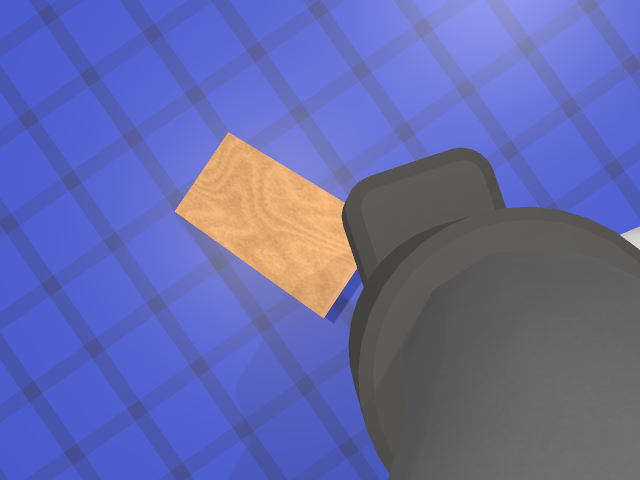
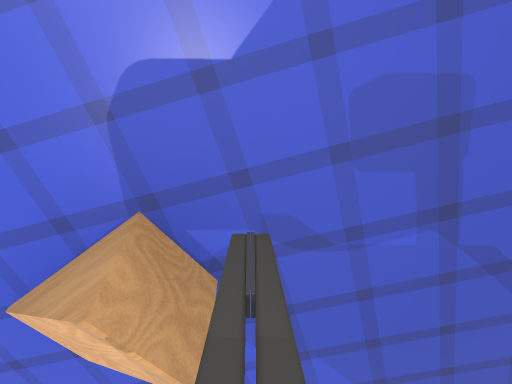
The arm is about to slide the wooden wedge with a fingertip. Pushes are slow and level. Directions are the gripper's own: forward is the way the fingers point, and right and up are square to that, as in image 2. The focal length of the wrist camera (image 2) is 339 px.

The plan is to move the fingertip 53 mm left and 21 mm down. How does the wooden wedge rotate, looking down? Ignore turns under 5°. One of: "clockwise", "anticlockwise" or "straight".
anticlockwise
